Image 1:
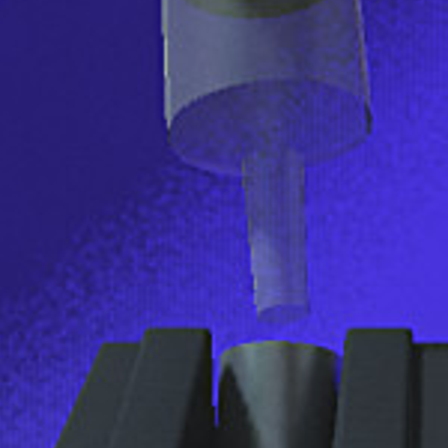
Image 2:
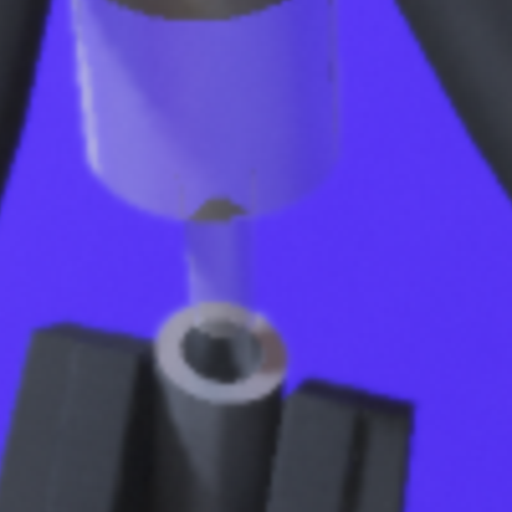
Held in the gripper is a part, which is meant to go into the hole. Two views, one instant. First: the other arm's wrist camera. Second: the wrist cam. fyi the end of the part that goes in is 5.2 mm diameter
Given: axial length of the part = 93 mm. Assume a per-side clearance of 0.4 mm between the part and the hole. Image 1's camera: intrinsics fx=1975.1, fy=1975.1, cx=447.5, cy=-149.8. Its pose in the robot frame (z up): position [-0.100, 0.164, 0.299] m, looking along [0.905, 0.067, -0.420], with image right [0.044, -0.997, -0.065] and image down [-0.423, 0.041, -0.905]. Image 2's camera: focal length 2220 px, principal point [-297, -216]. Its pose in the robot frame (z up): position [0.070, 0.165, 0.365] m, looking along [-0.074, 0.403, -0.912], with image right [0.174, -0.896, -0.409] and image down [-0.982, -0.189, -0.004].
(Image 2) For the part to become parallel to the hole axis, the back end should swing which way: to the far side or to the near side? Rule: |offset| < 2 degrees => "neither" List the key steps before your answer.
Leading end at [224, 318]
20 mm back along its center line: [209, 100]
If it were straight, that would be at [239, 118]
The difference has a component of 17.1 px to the far side
At about 9.98 px/mm, that's 17.1 / 9.98 = 1.7 mm
Its back end leans asin(1.7 / 20) = 5° that way, so its leading end points to the near side
=> near side
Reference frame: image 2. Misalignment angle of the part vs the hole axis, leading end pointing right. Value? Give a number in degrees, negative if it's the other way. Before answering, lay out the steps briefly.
Leading end at [224, 318]
20 mm back along its center line: [209, 100]
If it were straight, that would be at [239, 118]
The difference has a component of 31.0 px left
At about 14.98 px/mm, that's 31.0 / 14.98 = 2.1 mm
Its back end leans asin(2.1 / 20) = 6° that way, so its leading end points right
=> 6
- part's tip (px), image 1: [283, 314]
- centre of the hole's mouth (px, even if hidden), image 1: [281, 359]
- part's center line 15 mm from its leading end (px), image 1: [271, 146]
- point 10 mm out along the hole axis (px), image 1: [286, 238]
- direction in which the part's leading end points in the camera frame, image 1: [0.11, 0.81, -0.58]
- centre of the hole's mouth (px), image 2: [221, 351]
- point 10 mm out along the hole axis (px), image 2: [228, 257]
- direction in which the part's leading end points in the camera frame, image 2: [0.16, 0.87, 0.47]
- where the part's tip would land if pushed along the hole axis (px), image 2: [221, 352]
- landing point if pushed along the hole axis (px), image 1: [281, 359]
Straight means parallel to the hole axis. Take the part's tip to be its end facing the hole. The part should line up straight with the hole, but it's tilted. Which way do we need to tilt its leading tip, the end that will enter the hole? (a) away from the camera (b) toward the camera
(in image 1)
a
